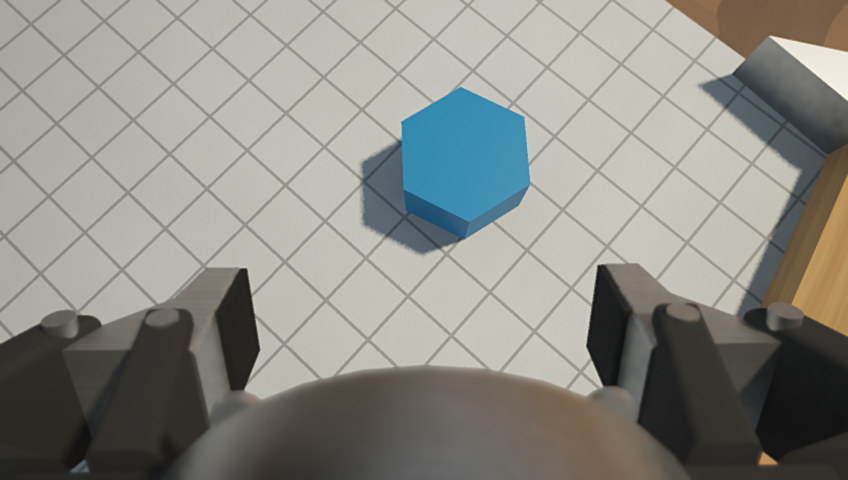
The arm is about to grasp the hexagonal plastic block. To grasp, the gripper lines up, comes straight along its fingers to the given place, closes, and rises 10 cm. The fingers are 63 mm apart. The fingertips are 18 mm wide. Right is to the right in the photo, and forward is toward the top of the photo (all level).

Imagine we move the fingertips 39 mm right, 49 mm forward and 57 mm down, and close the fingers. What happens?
A finger hits the hexagonal plastic block on the way in.

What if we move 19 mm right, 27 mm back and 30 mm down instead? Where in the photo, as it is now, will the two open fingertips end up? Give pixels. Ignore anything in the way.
[366, 444] and [644, 441]

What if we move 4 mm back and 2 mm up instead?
[249, 329] and [595, 325]

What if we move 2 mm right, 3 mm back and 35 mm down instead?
[301, 339] and [558, 336]

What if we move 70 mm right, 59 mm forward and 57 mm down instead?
[548, 138] and [754, 136]
